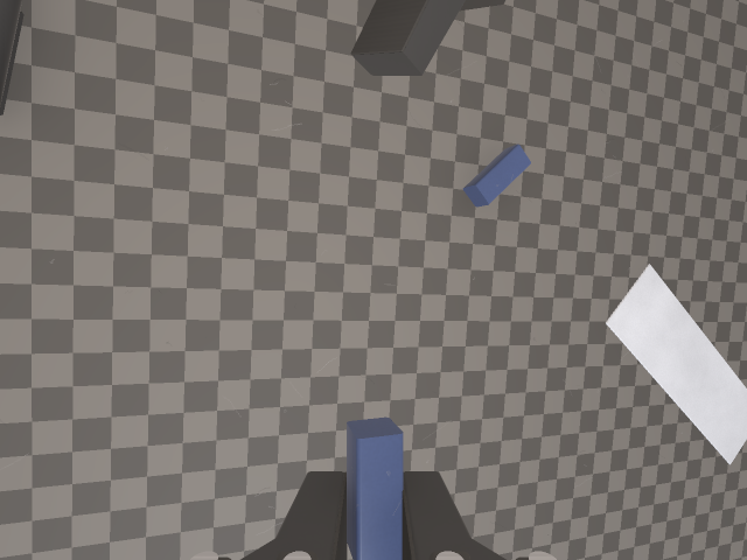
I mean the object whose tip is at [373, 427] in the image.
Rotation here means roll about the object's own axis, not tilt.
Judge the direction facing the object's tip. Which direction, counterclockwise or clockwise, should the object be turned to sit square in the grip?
Clockwise

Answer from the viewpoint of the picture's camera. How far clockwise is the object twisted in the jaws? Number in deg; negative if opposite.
-17
